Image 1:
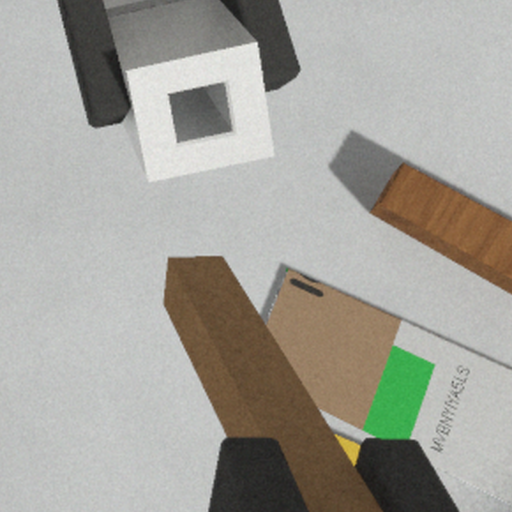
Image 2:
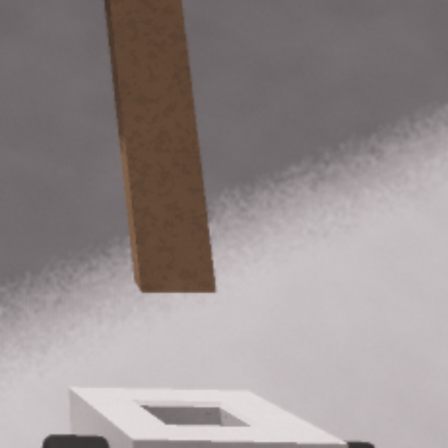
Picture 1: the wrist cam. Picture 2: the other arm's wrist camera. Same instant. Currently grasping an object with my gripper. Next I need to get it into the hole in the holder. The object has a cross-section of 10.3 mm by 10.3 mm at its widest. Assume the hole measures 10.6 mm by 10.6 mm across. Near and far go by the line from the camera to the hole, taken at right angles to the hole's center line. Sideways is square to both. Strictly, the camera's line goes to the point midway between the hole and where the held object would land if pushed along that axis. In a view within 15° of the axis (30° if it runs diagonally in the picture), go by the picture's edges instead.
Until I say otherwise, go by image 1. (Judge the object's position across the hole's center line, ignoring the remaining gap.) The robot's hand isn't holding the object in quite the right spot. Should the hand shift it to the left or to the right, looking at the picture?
It should shift it to the right.
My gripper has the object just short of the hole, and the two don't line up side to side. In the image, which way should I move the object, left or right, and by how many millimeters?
Right, 15.6 mm
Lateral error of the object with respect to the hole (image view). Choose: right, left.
Left
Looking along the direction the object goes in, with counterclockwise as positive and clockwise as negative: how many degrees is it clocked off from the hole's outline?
-14°
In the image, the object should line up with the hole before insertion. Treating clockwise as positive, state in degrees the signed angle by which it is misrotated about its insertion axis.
+14°
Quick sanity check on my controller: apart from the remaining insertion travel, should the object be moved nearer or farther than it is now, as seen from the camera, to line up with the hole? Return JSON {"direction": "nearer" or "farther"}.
{"direction": "nearer"}
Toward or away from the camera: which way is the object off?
Away from the camera
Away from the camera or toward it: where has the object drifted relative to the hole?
Away from it
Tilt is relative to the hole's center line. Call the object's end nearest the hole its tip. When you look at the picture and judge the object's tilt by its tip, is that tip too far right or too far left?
The tip is too far left.
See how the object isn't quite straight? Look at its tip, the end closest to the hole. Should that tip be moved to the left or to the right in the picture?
Right
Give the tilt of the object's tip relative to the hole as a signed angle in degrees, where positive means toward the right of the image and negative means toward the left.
-3°
